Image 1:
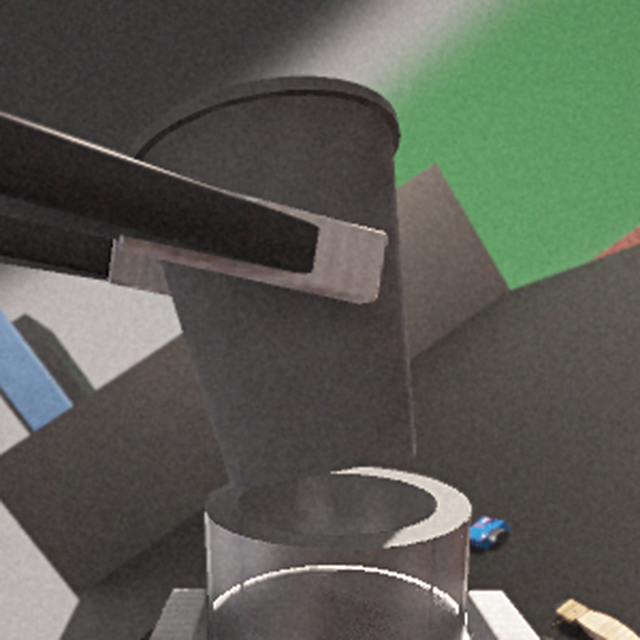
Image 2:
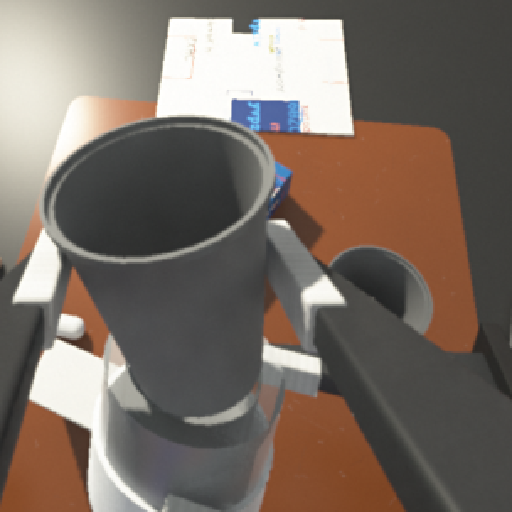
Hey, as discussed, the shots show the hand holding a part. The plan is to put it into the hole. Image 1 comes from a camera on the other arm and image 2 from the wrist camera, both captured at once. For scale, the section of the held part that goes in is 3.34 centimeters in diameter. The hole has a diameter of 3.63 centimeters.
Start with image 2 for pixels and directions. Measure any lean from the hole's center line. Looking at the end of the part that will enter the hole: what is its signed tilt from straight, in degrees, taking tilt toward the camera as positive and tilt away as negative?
-10°
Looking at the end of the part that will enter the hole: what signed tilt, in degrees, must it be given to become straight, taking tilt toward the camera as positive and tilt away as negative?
10°
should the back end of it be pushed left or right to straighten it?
right
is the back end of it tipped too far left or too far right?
left
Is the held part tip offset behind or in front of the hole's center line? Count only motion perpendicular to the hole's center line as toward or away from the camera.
In front
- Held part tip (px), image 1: [324, 472]
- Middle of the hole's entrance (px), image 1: [336, 499]
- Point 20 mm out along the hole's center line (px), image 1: [337, 391]
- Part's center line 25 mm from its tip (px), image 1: [297, 336]
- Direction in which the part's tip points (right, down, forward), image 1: [0.19, 0.98, -0.01]
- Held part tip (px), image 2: [197, 354]
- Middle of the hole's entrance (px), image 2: [193, 361]
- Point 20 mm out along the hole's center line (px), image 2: [203, 302]
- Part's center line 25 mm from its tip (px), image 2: [180, 285]
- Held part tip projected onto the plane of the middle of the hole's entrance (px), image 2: [194, 369]
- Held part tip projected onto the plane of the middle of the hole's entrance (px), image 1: [324, 501]
